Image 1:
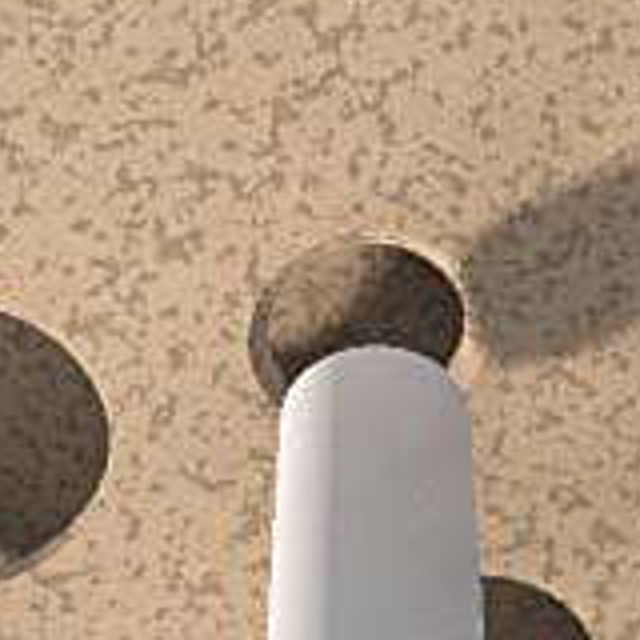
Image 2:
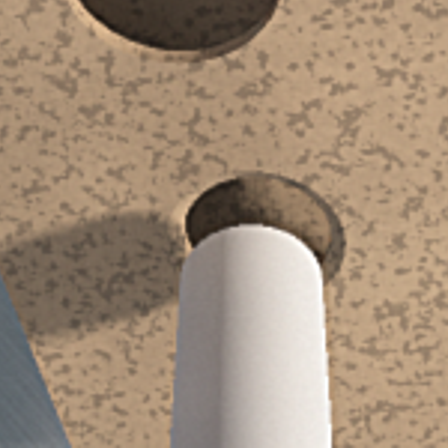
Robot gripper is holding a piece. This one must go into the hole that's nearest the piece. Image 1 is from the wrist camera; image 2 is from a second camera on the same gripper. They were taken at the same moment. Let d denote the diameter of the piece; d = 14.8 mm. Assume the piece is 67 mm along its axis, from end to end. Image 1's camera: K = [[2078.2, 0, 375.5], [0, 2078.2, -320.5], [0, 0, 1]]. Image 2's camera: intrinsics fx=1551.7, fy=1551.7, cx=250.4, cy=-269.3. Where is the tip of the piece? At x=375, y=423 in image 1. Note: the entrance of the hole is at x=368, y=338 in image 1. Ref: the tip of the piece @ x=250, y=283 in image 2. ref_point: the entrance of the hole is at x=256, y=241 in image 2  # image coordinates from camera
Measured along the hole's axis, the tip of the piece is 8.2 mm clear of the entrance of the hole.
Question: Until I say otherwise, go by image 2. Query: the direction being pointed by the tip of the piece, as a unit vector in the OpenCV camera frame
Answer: [0.00, -0.36, 0.93]
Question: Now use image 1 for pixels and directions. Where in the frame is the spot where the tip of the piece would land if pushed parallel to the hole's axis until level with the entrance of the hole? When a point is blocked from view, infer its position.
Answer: x=368, y=360
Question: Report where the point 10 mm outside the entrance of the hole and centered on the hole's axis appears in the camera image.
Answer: x=377, y=414
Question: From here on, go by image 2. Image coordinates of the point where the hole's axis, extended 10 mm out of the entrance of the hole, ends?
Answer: x=249, y=311
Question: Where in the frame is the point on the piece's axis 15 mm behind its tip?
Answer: x=250, y=392
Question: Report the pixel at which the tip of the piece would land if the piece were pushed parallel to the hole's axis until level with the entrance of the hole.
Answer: x=256, y=226
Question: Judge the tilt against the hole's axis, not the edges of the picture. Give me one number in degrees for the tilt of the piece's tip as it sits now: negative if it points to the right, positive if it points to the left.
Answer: +4°
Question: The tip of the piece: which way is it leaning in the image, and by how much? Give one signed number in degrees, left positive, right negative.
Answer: 4°
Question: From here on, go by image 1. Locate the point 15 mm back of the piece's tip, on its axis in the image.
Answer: x=375, y=570
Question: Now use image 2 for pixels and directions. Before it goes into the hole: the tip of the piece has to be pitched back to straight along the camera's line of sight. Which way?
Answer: Toward the lens
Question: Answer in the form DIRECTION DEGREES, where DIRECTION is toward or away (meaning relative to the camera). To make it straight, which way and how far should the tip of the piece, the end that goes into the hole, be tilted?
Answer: toward 5
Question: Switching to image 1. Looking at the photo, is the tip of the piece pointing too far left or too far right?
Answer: It's pointing too far right.
